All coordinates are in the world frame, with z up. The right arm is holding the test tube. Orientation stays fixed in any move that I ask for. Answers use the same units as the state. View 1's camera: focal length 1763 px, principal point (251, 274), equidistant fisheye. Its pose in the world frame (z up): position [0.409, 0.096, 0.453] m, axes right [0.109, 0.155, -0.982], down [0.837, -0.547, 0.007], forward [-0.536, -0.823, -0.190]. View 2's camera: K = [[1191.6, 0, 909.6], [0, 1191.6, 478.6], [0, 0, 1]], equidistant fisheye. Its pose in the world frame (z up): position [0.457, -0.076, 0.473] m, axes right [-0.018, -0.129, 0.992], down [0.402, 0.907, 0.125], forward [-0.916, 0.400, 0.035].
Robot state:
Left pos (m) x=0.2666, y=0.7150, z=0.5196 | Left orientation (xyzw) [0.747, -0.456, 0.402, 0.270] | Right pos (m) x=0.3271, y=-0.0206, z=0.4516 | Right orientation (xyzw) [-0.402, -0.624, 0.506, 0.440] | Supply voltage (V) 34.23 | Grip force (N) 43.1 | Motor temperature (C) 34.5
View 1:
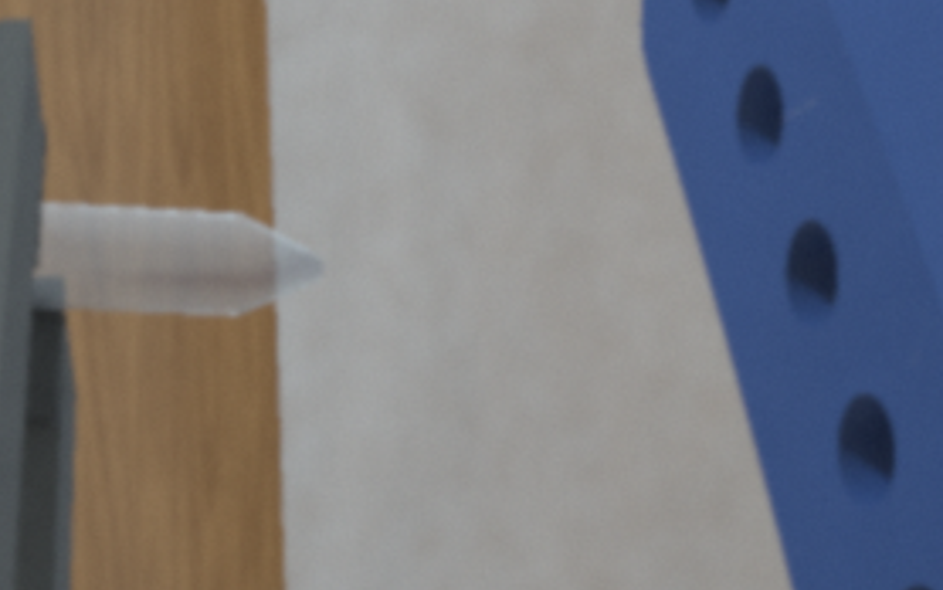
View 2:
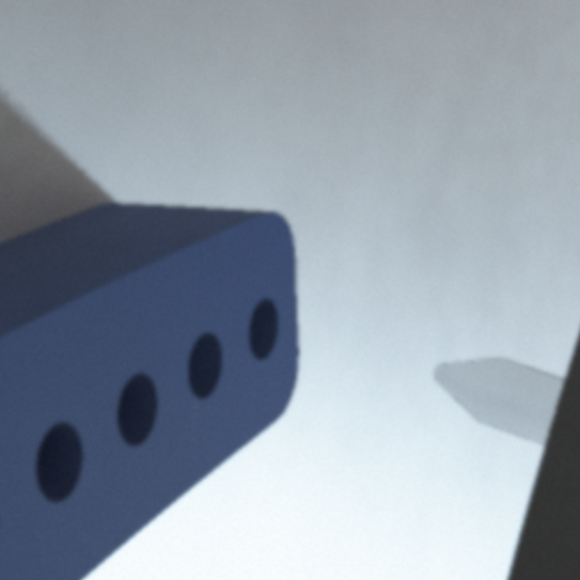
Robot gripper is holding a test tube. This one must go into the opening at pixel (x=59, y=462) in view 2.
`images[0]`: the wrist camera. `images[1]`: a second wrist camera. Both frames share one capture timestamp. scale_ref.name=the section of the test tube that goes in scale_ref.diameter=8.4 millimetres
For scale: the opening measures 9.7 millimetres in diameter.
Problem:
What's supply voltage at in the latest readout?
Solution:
34.23 V
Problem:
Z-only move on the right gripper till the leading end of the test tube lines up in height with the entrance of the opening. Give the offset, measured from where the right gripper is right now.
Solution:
x=0.0000, y=0.0000, z=-0.0421
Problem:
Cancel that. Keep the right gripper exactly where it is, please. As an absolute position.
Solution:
x=0.3271, y=-0.0206, z=0.4516
